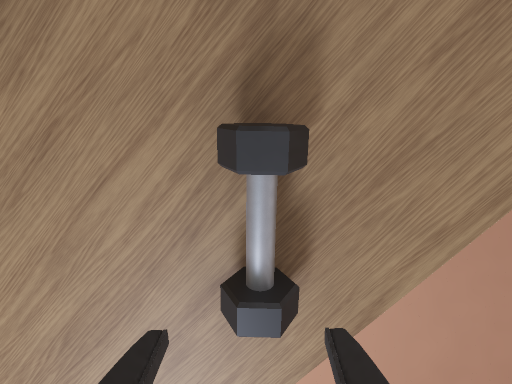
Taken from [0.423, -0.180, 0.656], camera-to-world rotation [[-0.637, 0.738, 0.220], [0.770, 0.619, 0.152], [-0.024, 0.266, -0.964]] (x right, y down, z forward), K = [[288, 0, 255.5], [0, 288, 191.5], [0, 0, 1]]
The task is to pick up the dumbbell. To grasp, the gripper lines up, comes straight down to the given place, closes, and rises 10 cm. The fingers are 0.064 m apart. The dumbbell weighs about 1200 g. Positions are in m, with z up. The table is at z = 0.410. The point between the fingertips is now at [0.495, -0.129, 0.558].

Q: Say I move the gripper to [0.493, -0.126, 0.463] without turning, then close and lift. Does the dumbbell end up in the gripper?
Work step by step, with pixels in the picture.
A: Open fingertips: [214, 238] and [302, 237]
Their height above the table: 0.053 m
Way in: clear.
Between the pads: nothing. They close 0.011 m short of it.
Answer: No.
